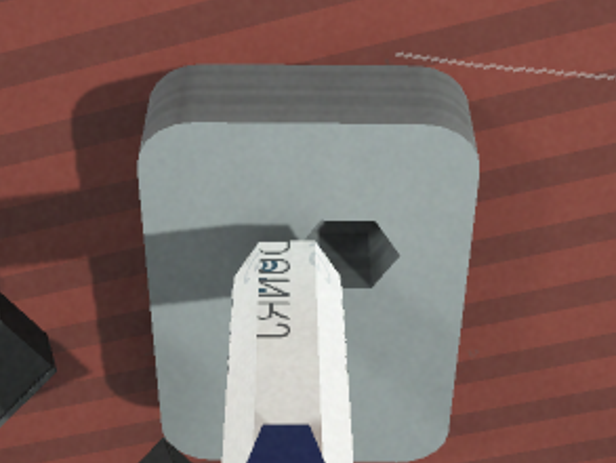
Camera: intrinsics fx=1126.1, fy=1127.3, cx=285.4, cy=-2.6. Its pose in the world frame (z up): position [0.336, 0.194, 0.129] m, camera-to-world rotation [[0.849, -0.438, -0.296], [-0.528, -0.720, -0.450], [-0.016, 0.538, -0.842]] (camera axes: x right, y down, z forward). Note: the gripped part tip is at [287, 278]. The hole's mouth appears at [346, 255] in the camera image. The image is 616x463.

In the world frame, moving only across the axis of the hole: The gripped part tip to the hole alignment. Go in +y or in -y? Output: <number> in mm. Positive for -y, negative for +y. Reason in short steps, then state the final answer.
Move right ≈ 8.4 mm, along [0.86, -0.51, 0.00]
Move away from the camera ≈ 0.6 mm, along [-0.51, -0.86, 0.00]
y: 8.4 × -0.51 + 0.6 × -0.86 = -4.8 mm
So: 4.8
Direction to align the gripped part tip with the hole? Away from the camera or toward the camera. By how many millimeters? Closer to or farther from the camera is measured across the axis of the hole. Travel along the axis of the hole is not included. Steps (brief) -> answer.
Tip at [287, 278], hole at [346, 255]
Gap along the axis ≈ 4.9 mm
Pushed straight in, it lands at [287, 252]
Its miss has a component of 3.0 px toward the camera
Scale that way ≈ 5.04 px/mm
Offset = 3.0 / 5.04 = 0.6 mm
So: 0.6 mm away
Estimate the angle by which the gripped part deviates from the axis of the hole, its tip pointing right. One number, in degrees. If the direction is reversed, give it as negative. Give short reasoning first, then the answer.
Tip at [287, 278]
20 mm back along its center line: [287, 385]
If it were straight, that would be at [285, 398]
The difference has a component of 2.9 px right
At about 8.06 px/mm, that's 2.9 / 8.06 = 0.4 mm
Its back end leans asin(0.4 / 20) = 1° that way, so its tip points left
So: -1
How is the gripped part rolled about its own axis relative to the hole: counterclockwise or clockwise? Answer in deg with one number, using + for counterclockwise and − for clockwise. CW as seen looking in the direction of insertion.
0
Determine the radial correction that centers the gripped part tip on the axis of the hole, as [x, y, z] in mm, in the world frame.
[6.9, -4.8, 0.0]
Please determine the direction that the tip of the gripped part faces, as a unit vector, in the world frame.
[-0.07, -0.09, -0.99]
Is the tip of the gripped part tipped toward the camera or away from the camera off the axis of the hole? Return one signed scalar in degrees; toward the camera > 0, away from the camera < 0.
-6
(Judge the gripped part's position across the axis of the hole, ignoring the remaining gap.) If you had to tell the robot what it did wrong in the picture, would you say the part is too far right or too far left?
I'd say it's too far left.
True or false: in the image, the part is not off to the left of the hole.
False
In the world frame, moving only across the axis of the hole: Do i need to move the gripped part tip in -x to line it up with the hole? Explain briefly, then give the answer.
Move right ≈ 8.4 mm, along [0.86, -0.51, 0.00]
Move away from the camera ≈ 0.6 mm, along [-0.51, -0.86, 0.00]
x: 8.4 × 0.86 + 0.6 × -0.51 = 6.9 mm
So: no
